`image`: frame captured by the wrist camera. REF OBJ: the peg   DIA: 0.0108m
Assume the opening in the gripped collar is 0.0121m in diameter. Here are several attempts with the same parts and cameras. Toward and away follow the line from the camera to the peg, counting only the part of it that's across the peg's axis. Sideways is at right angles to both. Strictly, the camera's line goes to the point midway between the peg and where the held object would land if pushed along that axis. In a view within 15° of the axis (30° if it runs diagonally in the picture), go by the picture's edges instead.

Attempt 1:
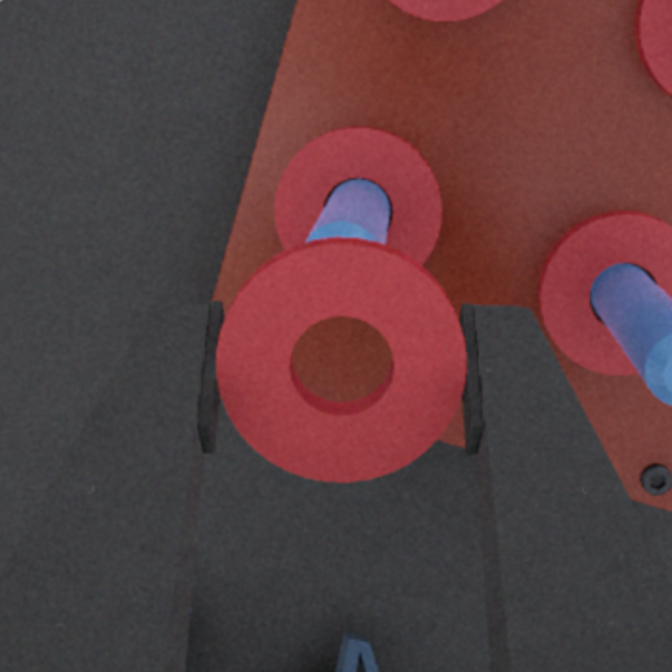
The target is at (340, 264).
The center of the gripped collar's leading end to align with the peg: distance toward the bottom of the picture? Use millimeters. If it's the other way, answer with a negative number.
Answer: -8.1
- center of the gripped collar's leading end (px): (342, 354)
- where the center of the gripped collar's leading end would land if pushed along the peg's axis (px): (349, 324)

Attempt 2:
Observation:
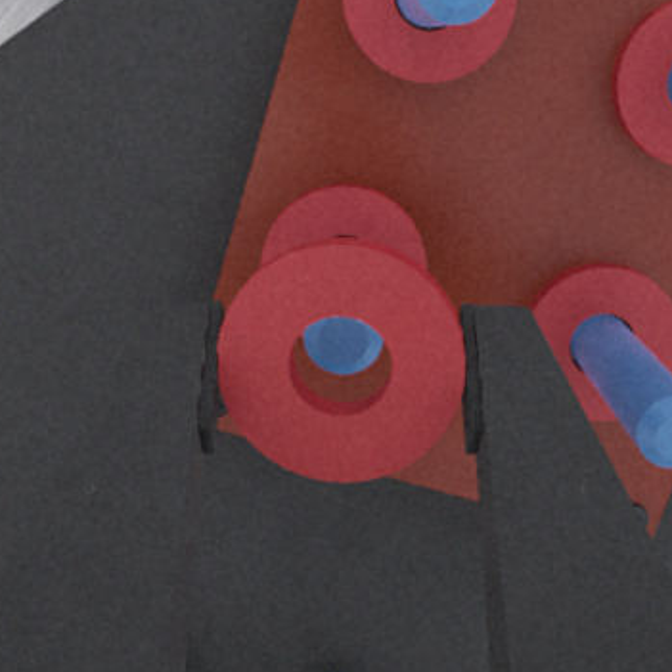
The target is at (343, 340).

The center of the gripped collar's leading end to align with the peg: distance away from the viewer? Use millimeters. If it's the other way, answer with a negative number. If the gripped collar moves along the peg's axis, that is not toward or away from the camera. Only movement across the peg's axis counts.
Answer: 2.4
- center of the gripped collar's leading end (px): (343, 354)
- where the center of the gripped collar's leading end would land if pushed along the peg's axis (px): (344, 323)

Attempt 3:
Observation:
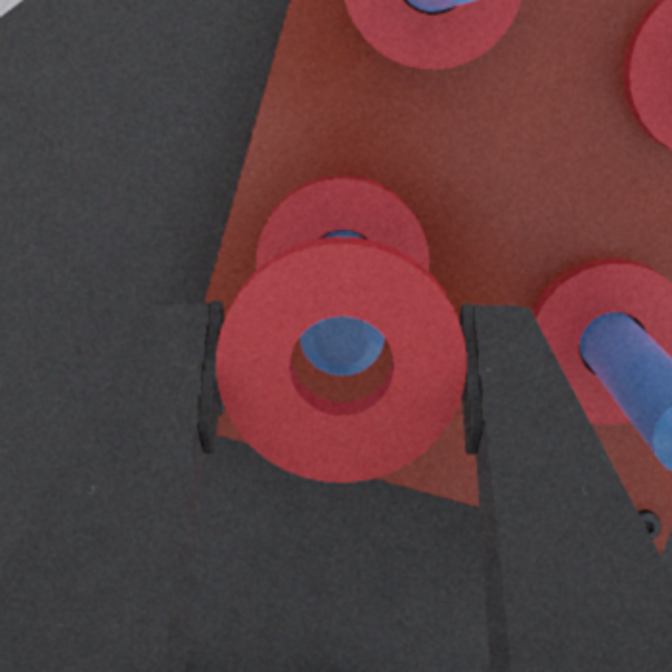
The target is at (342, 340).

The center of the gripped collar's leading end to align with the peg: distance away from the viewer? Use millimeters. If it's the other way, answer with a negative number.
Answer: 0.0
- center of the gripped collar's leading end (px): (342, 354)
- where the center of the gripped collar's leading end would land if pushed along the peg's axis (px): (342, 340)

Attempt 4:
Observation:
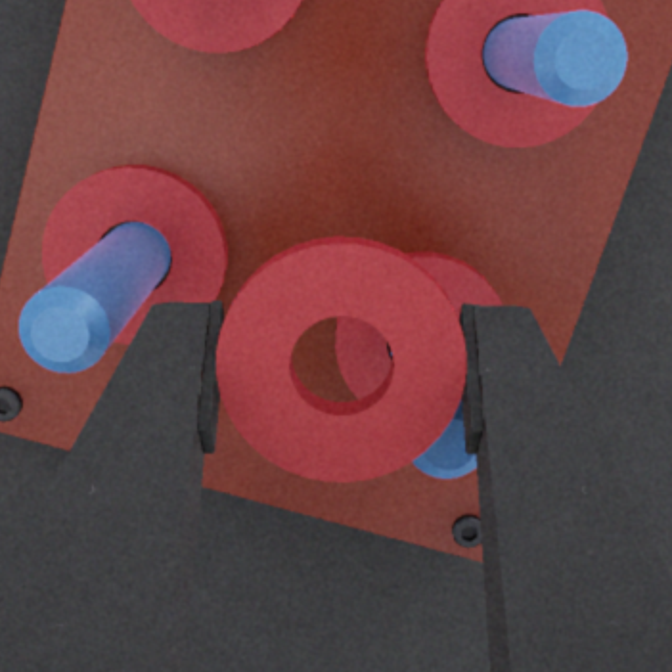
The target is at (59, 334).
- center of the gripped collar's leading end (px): (342, 354)
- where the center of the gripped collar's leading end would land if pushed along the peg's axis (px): (342, 354)

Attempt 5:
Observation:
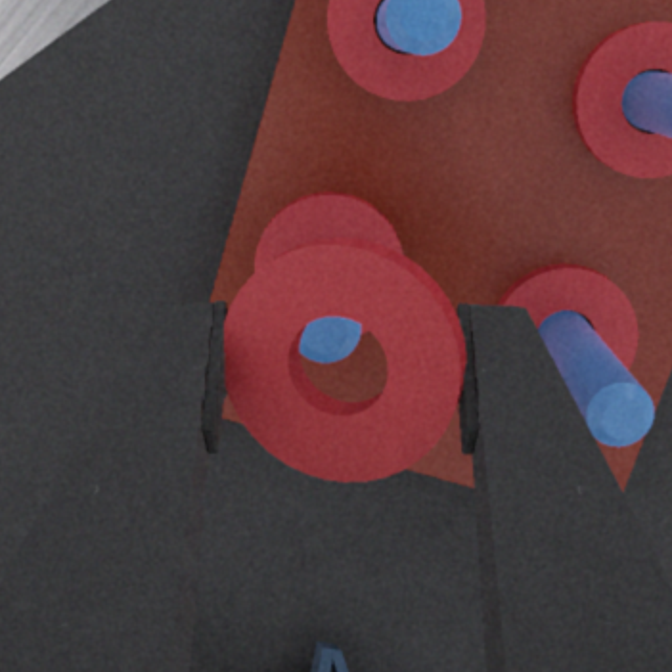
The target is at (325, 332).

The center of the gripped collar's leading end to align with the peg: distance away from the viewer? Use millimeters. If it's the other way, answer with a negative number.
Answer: 6.6
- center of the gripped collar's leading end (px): (347, 354)
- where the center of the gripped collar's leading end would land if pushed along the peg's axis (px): (347, 291)

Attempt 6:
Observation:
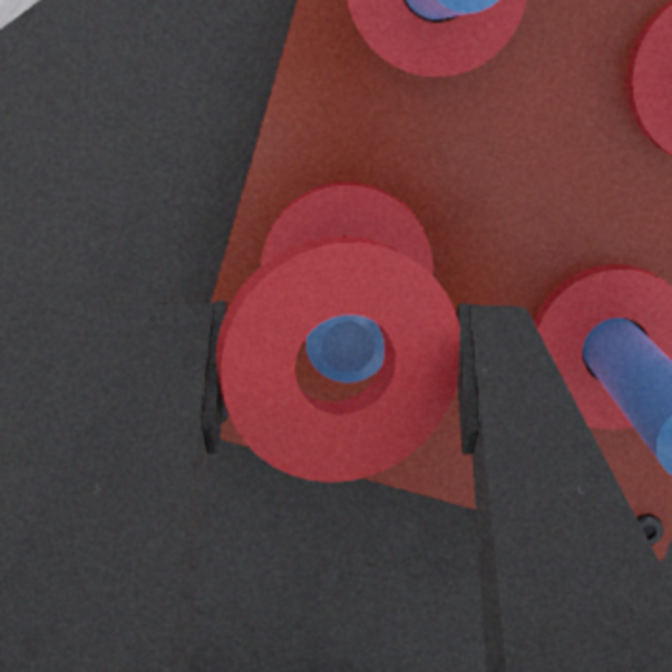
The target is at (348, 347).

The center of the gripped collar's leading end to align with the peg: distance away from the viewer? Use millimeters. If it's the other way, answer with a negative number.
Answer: 1.2
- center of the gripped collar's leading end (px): (336, 353)
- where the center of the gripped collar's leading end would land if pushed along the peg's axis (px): (336, 338)

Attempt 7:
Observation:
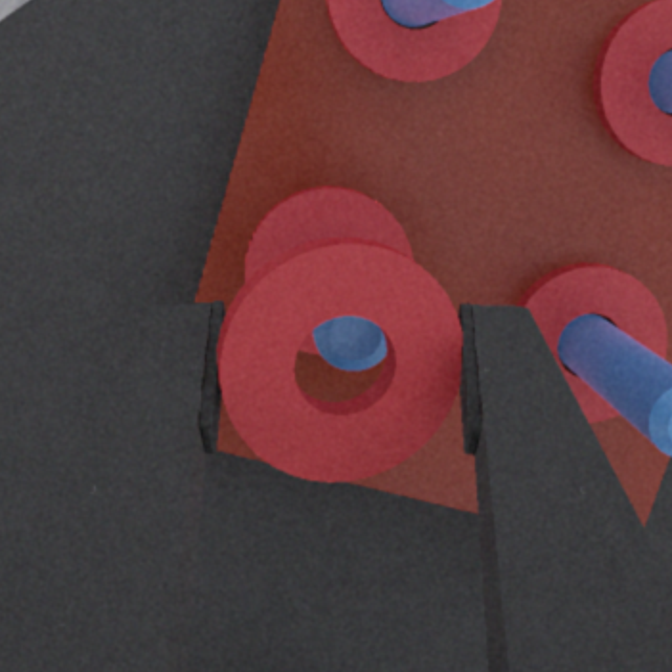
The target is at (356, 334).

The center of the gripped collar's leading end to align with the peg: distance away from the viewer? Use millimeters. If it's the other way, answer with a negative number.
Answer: 1.1
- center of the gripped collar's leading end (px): (337, 354)
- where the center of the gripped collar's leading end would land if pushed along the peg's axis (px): (331, 335)

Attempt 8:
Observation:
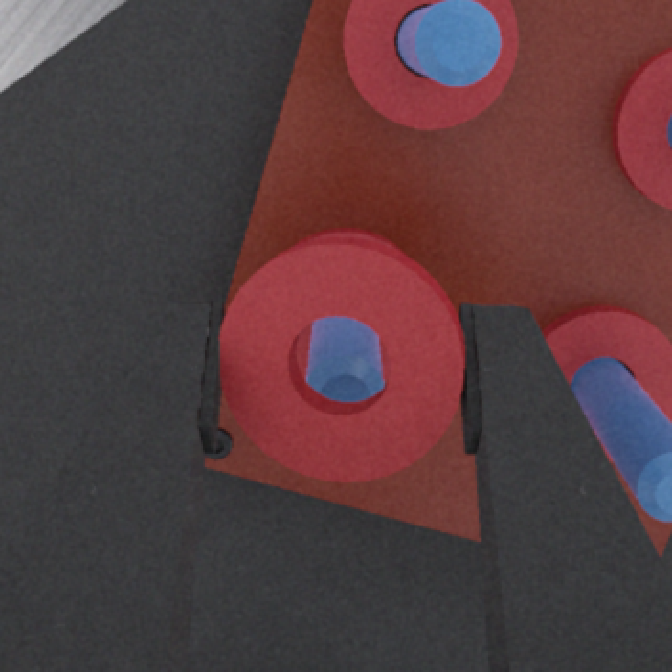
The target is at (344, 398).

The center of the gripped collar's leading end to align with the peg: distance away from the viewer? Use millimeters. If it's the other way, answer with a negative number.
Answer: 10.0
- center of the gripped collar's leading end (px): (345, 354)
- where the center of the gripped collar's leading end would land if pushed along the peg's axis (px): (345, 326)
